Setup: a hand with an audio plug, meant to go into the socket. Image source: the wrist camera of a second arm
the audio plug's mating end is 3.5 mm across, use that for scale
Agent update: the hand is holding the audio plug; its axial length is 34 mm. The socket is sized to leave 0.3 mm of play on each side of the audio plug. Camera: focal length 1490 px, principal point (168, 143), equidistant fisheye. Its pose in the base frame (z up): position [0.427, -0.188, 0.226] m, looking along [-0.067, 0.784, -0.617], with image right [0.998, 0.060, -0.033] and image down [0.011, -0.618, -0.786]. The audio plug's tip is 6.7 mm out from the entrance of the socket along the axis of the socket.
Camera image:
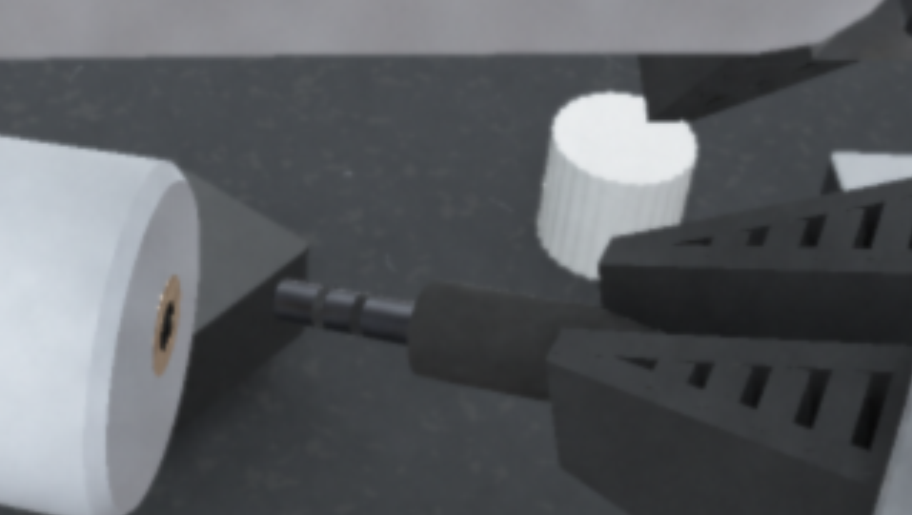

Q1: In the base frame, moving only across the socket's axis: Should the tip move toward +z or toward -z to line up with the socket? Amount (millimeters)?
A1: +z, 5 mm

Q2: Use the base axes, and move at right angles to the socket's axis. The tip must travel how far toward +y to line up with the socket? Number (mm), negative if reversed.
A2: -10

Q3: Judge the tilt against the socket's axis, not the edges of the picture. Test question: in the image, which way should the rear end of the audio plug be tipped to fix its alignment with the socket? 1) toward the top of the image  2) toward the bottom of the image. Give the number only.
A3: 1

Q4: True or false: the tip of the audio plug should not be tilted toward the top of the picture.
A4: True

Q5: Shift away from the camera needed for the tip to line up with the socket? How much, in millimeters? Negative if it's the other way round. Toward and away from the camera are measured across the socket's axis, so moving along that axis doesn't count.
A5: -11

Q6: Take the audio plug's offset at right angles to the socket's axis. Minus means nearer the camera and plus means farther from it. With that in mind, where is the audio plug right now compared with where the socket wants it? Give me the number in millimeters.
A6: +11 mm

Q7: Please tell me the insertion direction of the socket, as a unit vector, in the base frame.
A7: [-0.98, 0.21, 0.00]

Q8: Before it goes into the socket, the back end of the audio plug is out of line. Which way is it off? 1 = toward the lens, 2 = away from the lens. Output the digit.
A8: 1

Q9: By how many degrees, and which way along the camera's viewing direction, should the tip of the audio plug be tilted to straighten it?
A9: 22° toward the camera

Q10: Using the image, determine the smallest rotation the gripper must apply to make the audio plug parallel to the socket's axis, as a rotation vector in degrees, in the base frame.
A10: [3, 14, 17]

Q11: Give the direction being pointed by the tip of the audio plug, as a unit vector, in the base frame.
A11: [-0.85, 0.47, -0.24]

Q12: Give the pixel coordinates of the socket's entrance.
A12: (166, 325)

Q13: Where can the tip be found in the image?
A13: (278, 298)

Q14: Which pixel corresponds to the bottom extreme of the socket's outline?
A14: (162, 351)

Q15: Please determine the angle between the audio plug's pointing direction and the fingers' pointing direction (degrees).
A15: 0°

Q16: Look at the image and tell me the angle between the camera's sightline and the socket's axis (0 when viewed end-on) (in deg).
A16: 78°

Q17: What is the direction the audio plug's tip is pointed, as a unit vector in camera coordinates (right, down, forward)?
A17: [-0.81, -0.11, 0.57]

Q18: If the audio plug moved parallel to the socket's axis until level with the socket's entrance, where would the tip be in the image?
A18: (200, 286)

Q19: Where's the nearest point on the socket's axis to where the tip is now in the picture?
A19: (251, 340)
